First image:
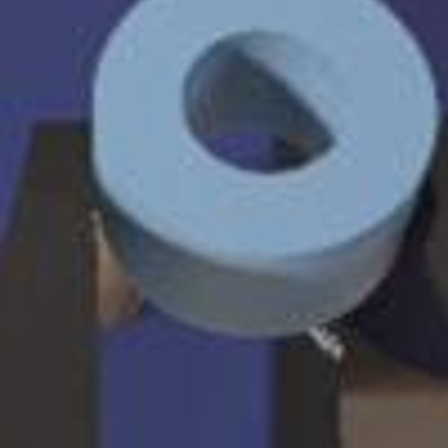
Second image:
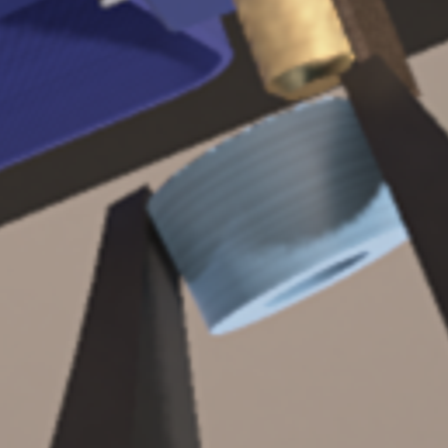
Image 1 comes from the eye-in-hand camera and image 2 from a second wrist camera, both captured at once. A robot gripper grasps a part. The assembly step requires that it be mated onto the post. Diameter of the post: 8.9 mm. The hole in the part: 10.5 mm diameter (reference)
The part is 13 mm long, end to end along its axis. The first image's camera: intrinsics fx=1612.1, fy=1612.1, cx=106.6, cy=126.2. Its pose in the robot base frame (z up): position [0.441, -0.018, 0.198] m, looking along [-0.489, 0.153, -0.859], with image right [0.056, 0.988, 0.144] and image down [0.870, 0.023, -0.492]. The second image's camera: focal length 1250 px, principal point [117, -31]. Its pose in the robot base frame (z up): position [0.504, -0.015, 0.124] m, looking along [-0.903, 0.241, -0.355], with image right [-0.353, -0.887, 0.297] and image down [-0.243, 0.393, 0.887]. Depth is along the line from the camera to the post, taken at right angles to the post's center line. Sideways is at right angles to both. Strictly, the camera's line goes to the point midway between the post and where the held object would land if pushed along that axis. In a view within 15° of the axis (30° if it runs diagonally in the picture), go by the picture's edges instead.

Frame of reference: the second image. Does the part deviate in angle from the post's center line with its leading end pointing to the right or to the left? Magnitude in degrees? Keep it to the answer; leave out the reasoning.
Left, 9 degrees

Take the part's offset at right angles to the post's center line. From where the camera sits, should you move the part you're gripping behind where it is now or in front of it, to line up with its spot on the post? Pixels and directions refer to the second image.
Behind

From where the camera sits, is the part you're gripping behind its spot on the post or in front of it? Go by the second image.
In front

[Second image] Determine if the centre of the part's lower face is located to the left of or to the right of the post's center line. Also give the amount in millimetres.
Left, 7.9 mm

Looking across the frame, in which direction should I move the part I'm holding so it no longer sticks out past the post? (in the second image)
To the right.
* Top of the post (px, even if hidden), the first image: [131, 163]
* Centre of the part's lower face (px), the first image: [250, 195]
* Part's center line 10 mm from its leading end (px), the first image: [261, 121]
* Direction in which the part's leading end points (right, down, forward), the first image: [0.00, 0.50, 0.86]
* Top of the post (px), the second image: [315, 87]
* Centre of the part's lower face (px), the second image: [249, 154]
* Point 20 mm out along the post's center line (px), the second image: [393, 291]
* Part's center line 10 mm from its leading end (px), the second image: [302, 252]
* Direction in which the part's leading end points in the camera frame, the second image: [-0.43, -0.82, 0.37]
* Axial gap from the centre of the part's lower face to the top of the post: 4.7 mm
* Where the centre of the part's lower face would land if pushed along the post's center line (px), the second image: [233, 108]
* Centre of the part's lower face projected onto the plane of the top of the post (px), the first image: [235, 225]

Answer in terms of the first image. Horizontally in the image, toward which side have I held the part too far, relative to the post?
The right.

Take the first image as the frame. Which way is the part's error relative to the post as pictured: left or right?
Right
